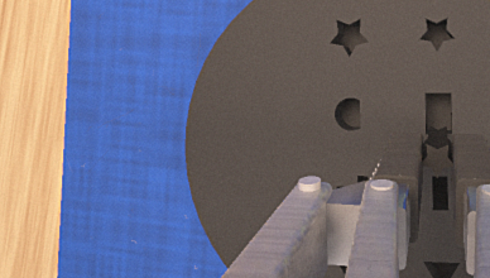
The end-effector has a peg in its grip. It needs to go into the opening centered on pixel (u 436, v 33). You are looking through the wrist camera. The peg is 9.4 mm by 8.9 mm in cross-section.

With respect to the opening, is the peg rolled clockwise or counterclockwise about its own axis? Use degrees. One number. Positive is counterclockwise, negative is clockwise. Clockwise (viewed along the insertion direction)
-2
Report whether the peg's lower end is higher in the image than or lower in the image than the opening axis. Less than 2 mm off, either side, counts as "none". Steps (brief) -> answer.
Tip at (437, 137), opening at (436, 33)
Gap along the axis ≈ 0.2 mm
Pushed straight in, it lands at (438, 137)
Its miss has a component of 104.2 px down in the image
Scale that way ≈ 2.88 px/mm
Offset = 104.2 / 2.88 = 36.2 mm
=> Lower
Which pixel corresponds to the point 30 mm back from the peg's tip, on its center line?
(437, 153)
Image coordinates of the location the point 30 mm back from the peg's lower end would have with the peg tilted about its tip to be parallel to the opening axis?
(437, 153)
